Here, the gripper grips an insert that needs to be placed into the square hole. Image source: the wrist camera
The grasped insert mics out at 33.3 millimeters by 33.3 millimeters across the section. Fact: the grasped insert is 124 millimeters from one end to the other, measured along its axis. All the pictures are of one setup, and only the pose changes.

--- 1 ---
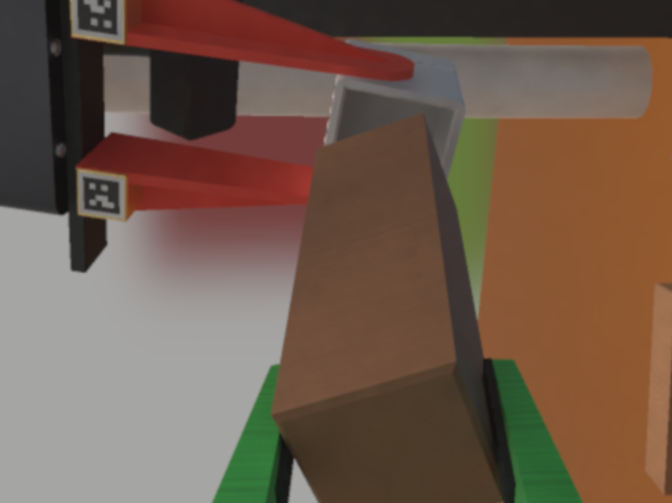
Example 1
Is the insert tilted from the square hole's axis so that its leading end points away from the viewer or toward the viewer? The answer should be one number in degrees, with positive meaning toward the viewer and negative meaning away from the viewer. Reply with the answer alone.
0
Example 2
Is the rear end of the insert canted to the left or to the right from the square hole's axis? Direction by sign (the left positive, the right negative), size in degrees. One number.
0
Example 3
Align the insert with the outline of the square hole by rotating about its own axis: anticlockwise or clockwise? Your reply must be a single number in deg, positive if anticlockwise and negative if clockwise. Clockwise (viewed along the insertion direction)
-31
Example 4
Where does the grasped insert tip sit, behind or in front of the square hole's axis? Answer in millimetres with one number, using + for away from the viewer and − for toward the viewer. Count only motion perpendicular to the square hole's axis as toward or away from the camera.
2.2
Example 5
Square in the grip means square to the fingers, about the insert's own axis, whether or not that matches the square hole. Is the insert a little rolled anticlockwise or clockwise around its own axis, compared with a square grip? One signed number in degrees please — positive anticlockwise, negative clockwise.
18
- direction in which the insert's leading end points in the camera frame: [-0.01, -0.48, 0.88]
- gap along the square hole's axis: 16.0 mm

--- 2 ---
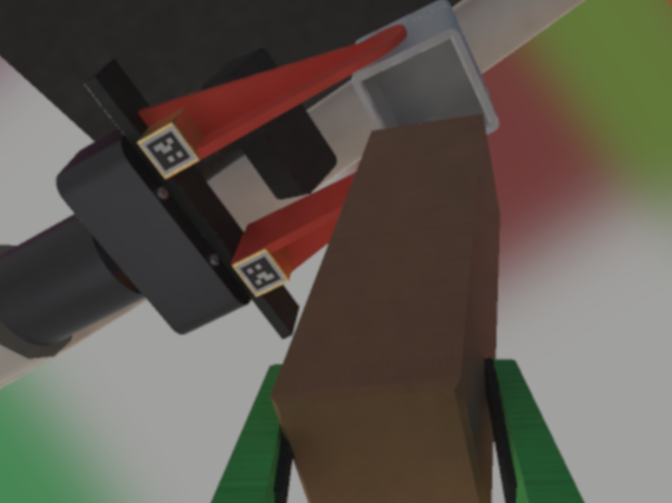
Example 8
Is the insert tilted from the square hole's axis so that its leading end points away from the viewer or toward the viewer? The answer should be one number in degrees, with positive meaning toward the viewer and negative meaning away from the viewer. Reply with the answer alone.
0
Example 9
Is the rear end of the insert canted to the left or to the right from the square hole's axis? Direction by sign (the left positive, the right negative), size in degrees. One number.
8
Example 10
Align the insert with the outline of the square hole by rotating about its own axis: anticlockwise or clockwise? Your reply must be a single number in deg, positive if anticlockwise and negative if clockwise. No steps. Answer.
14
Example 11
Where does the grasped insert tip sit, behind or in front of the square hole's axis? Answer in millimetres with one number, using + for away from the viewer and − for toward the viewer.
2.9
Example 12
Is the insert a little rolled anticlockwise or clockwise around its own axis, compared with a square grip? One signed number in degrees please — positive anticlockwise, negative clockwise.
11
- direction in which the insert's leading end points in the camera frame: [0.12, -0.50, 0.86]
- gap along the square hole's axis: 54.7 mm

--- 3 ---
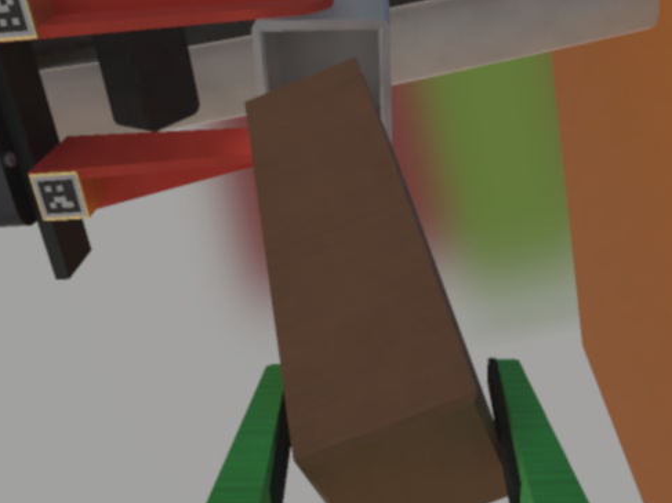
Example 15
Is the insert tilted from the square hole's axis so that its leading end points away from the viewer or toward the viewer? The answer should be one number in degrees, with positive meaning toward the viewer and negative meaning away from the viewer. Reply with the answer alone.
9
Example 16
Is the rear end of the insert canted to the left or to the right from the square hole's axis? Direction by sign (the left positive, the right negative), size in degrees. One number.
-13
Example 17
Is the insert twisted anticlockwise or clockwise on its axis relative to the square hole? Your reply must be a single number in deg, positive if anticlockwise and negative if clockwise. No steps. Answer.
19
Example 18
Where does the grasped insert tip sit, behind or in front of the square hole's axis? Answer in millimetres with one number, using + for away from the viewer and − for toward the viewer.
4.7
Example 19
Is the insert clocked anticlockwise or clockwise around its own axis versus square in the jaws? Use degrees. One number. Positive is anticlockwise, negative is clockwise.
18
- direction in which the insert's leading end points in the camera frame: [-0.20, -0.63, 0.75]
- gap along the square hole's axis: 19.4 mm

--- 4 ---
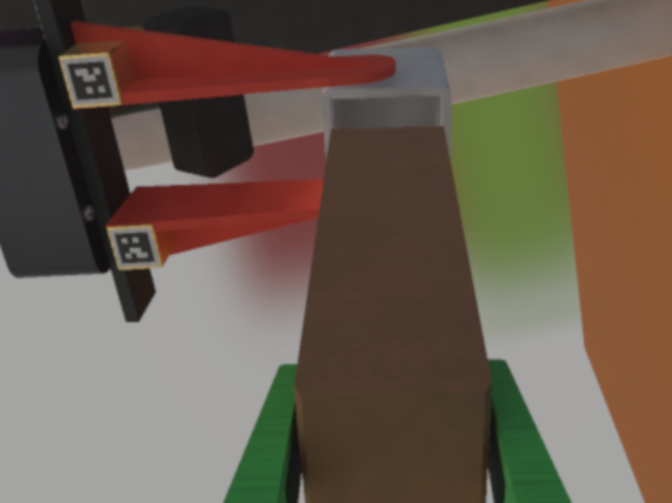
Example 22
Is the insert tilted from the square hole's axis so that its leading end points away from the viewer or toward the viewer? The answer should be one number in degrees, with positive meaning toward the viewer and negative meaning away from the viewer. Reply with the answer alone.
0
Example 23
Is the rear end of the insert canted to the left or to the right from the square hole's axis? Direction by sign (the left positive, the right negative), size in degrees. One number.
0
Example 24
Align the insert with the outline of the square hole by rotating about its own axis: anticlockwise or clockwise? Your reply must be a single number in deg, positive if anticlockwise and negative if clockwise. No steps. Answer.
0
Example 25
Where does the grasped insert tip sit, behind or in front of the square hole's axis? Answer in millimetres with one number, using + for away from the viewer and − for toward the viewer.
0.0
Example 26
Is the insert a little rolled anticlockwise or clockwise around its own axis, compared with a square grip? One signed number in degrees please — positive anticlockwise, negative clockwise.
0
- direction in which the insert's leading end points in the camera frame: [-0.01, -0.48, 0.88]
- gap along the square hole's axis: 23.2 mm

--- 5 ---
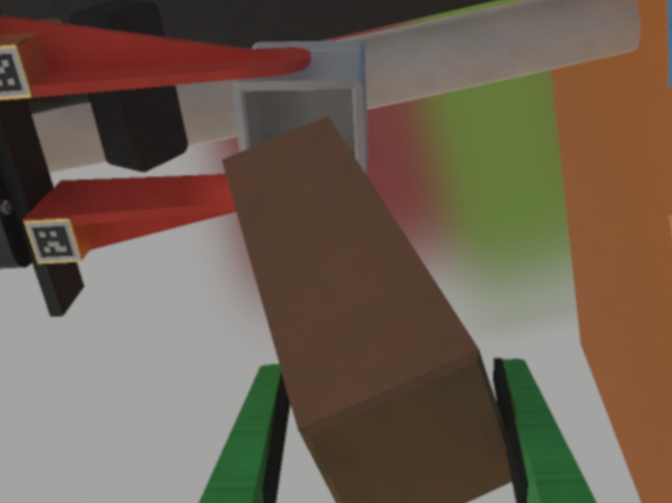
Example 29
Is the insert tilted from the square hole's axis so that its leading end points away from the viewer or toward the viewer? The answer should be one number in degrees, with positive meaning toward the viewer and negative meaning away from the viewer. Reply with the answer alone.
-4
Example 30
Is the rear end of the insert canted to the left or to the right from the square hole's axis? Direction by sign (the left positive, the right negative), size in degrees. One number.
-15
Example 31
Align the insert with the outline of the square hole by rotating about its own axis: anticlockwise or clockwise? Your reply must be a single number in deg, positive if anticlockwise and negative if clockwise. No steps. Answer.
-17
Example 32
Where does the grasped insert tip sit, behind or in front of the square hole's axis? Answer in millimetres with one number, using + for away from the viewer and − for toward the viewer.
2.9
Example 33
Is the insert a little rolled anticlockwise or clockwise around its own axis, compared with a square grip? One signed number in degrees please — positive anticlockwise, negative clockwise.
17
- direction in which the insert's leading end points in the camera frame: [-0.28, -0.46, 0.85]
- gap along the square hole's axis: 26.5 mm

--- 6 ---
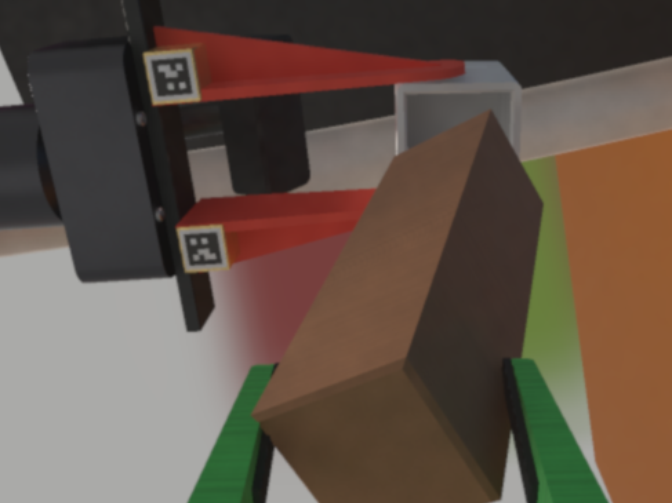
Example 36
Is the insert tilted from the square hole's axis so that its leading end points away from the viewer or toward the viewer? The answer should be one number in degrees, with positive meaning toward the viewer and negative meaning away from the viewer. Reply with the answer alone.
3
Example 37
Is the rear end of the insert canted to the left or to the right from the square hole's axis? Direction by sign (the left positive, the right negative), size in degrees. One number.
15
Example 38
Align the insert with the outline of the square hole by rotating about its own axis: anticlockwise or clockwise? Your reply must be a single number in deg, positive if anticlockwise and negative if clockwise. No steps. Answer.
-29
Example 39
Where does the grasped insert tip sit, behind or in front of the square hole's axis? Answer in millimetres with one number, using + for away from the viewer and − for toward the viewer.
2.6
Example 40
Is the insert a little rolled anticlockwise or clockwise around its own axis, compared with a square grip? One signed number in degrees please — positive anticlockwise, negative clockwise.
30
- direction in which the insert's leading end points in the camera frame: [0.21, -0.47, 0.85]
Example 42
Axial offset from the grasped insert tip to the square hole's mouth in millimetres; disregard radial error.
Hard to tell when looking along the axis: probably 11 to 41 mm. A look from the side would settle it.

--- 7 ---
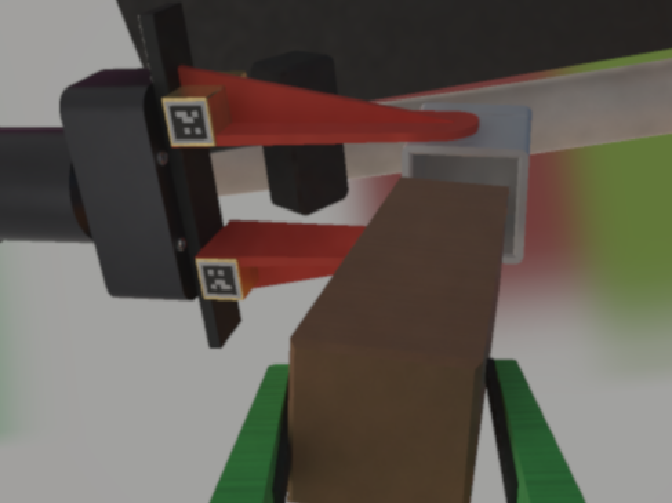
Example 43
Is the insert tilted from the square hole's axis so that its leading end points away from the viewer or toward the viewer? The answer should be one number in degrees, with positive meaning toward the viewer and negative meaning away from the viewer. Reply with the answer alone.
-9
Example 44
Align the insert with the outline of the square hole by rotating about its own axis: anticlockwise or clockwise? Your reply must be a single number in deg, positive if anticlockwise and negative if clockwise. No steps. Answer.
2
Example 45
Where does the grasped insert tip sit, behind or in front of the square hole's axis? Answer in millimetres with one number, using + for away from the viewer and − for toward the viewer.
0.7
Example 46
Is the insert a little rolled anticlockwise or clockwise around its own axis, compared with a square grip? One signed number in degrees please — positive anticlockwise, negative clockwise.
-4
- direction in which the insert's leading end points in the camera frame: [0.17, -0.31, 0.94]
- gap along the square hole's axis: 19.9 mm

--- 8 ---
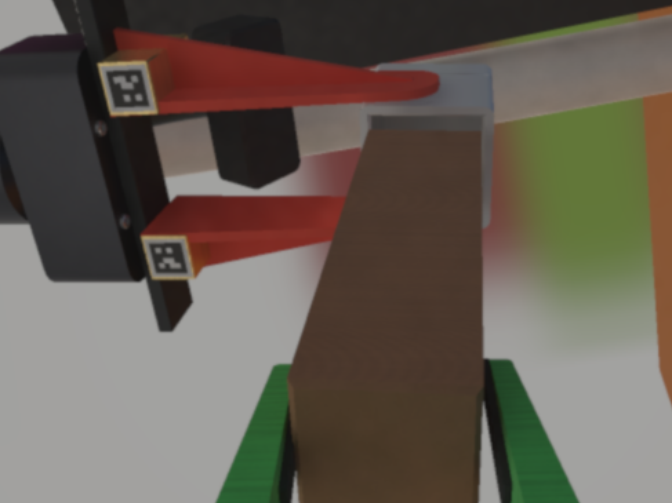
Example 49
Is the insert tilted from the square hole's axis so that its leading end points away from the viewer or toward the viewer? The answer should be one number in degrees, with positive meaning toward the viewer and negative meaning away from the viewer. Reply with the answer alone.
0
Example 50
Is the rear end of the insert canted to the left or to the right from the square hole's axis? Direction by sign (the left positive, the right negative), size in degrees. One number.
0
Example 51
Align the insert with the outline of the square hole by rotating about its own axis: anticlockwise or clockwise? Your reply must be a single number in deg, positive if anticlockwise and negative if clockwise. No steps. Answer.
0
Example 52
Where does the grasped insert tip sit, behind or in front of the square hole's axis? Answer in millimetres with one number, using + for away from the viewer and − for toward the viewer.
-0.3
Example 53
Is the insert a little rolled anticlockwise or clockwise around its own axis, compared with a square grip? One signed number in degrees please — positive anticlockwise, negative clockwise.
0
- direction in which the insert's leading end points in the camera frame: [0.09, -0.47, 0.88]
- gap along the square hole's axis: 9.6 mm
